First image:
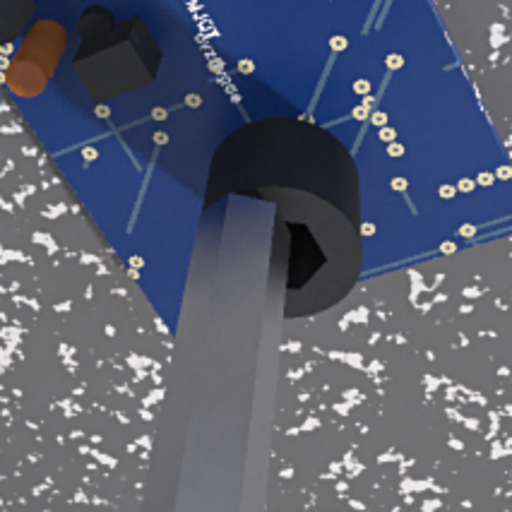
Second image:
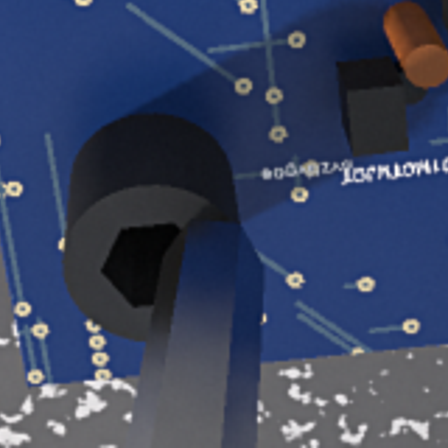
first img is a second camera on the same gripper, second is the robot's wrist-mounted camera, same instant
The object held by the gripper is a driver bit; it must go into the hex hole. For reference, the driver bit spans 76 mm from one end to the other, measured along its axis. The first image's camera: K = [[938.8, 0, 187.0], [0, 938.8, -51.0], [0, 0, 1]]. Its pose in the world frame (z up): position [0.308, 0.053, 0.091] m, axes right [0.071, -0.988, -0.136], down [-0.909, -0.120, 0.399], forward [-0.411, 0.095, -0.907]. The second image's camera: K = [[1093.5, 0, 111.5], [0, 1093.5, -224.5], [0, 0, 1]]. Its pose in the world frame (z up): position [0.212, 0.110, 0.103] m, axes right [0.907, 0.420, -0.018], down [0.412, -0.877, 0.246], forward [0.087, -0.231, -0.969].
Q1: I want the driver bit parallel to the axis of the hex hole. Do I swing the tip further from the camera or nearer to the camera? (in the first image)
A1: further
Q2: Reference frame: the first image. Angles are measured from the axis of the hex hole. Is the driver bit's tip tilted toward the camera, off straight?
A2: Yes.
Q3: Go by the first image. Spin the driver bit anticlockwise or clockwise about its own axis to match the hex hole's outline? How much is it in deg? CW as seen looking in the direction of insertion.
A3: anticlockwise, 8°
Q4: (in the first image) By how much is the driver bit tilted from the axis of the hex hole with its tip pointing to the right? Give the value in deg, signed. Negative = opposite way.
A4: 2
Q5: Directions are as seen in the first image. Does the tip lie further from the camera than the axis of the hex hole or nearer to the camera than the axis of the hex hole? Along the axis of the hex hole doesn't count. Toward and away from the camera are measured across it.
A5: nearer
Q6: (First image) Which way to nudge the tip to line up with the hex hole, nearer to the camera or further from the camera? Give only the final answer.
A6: further
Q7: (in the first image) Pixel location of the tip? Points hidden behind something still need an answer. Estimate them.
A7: (246,220)
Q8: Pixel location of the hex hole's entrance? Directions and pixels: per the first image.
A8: (278,254)
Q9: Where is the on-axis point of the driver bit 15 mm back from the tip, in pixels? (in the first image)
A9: (225,359)
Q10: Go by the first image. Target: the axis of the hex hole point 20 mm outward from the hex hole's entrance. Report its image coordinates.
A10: (266,427)
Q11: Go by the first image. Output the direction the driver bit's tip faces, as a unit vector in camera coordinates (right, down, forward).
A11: [0.17, -0.55, 0.82]
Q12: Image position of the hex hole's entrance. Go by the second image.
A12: (153,265)
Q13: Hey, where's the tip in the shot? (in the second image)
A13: (214,258)
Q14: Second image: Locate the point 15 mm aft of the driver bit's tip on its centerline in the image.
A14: (200,372)
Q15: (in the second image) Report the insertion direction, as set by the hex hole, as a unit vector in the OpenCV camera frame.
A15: [0.02, -0.25, 0.97]
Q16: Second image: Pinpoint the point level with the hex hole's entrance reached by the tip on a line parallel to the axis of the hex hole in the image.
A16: (213,252)
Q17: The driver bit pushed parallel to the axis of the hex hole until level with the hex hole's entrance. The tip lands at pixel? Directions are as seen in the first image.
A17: (246,215)
